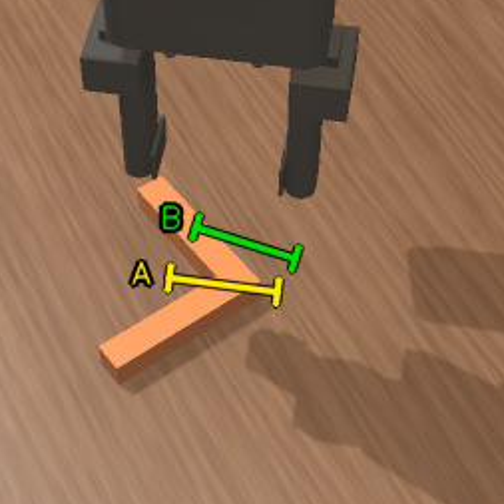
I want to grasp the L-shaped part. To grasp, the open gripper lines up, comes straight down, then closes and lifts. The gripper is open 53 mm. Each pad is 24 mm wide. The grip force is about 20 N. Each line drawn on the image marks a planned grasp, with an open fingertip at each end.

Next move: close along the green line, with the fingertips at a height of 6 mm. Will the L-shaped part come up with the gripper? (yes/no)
no
